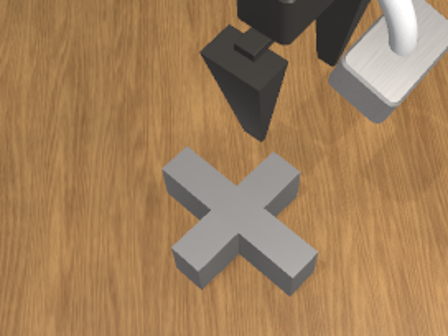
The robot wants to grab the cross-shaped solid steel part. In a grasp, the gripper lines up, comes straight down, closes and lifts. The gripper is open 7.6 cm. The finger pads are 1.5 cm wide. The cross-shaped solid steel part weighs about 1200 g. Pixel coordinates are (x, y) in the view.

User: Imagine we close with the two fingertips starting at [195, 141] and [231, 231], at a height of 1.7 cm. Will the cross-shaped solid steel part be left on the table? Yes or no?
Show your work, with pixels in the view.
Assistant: Way in: a finger hits the cross-shaped solid steel part at [239, 218].
Answer: Yes
